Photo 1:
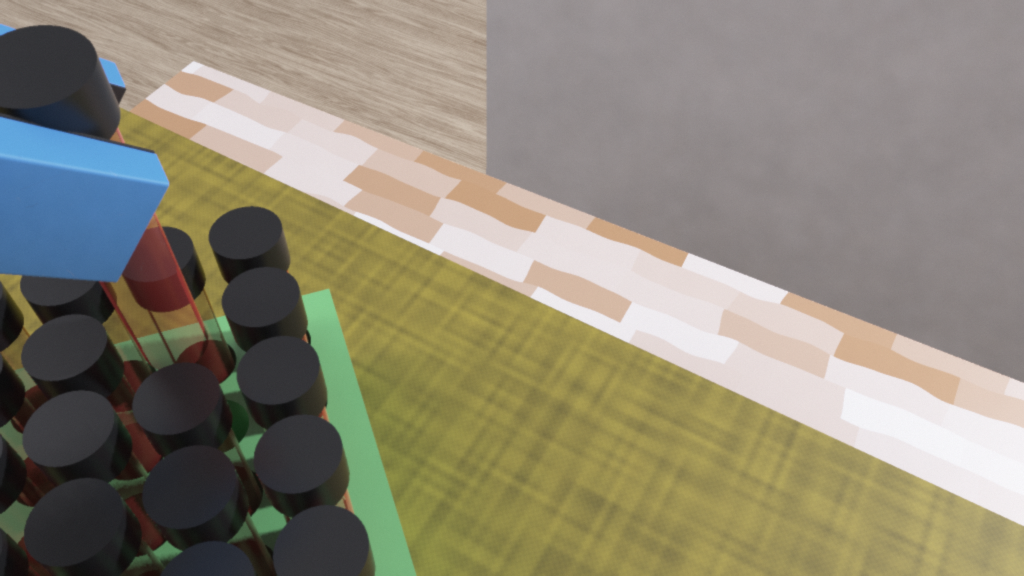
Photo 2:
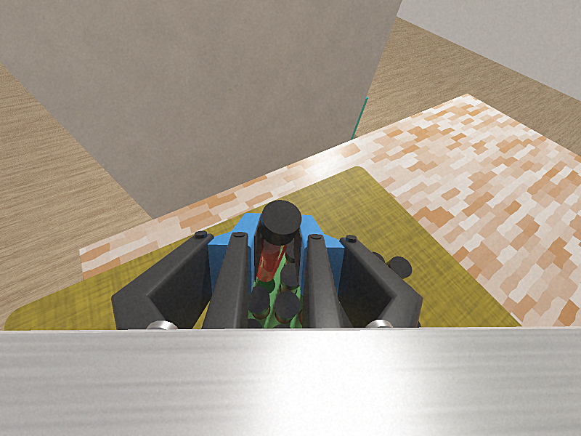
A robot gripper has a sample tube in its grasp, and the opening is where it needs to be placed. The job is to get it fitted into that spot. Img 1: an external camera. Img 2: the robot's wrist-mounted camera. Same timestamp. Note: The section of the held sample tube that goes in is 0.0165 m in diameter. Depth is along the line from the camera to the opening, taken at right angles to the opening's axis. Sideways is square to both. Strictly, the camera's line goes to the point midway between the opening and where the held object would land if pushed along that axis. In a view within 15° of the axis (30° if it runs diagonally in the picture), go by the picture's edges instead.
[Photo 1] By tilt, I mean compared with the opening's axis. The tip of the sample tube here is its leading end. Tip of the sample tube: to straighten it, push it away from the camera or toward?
Toward

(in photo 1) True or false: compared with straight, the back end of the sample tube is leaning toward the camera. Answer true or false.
true

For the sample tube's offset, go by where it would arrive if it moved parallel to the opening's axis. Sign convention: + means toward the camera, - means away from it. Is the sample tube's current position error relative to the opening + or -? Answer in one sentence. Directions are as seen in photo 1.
The error is +.

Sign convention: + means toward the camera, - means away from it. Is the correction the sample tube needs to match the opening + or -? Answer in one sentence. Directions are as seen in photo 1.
The correction is -.
